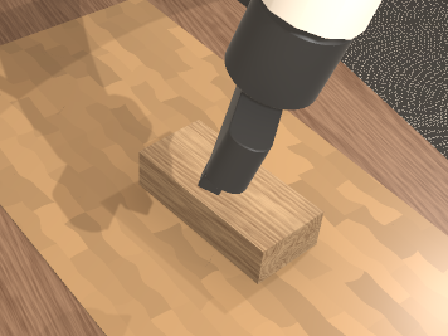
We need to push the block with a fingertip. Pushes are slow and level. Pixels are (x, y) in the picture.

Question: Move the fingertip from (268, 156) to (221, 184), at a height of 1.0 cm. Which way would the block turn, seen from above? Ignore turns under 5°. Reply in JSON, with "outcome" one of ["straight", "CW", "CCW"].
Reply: {"outcome": "CCW"}
